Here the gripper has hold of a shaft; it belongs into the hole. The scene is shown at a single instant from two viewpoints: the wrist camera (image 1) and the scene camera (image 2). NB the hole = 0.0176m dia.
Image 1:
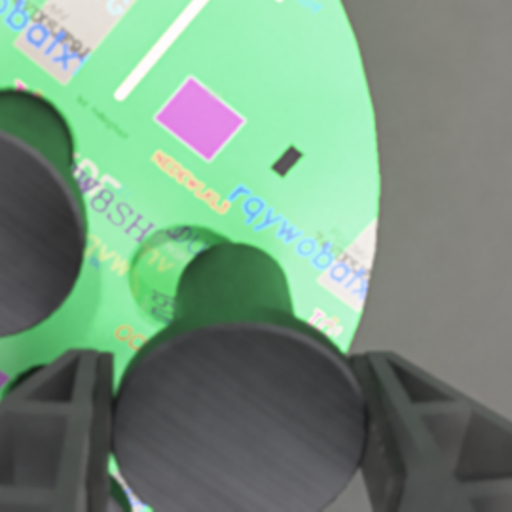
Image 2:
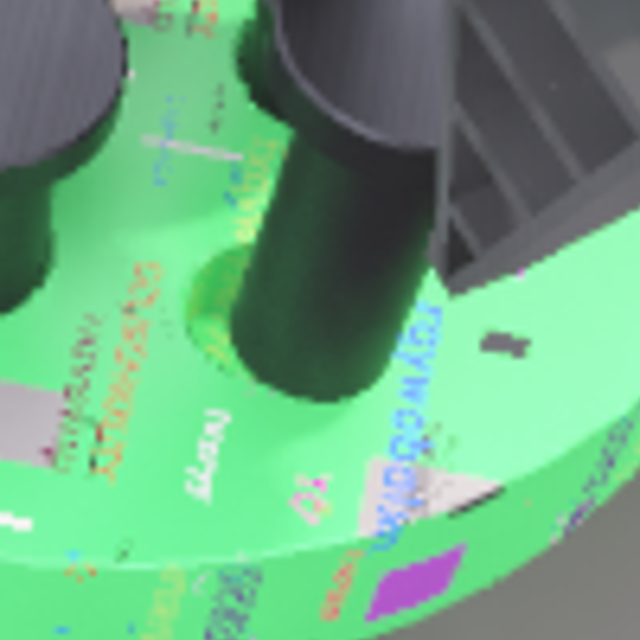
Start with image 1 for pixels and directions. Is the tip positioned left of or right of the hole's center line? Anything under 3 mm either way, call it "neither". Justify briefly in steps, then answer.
Tip at (232, 295), hole at (186, 280)
Gap along the axis ≈ 3.9 mm
Pushed straight in, it lands at (231, 282)
Its miss has a component of 44.9 px right
Scale that way ≈ 6.66 px/mm
Offset = 44.9 / 6.66 = 6.7 mm
Answer: Right
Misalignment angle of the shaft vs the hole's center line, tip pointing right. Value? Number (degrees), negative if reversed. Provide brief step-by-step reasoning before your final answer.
Tip at (232, 295)
30 mm back along its center line: (237, 393)
If it were straight, that would be at (247, 418)
The difference has a component of 9.2 px left
At about 8.75 px/mm, that's 9.2 / 8.75 = 1.1 mm
Its back end leans asin(1.1 / 30) = 2° that way, so its tip points right
Answer: 2
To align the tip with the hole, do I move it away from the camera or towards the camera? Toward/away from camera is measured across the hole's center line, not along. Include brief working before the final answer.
Image 1: tip at (232, 295), hole at (186, 280)
Image 2: tip at (310, 336), hole at (272, 307)
Let g be the gap along the axis, d the offset away from image 1's camera, and s the offset to the right in image 1
s ≈ 6.7 mm
In image 1 it looks 2.3 mm out along the axis: 0.47 g + 0.88 d - 0.05 s = 2.3
In image 2 it looks -1.8 mm out along the axis: 0.6 g - 0.59 d - 0.54 s = -1.8
Solving: g = 3.9 mm, d = 0.9 mm
Answer: Towards
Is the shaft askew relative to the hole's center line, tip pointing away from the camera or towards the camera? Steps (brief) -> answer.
If it were straight, the shaft would be seen about 29° from end-on
It's seen about 22° from end-on
Its back end leans 29 - 22 = 7° towards the camera, so its tip points away from the camera
Answer: Away
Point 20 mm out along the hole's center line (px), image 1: (187, 352)
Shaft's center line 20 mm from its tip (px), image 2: (363, 197)
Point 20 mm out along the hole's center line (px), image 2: (307, 183)
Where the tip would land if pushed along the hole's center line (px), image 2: (303, 358)
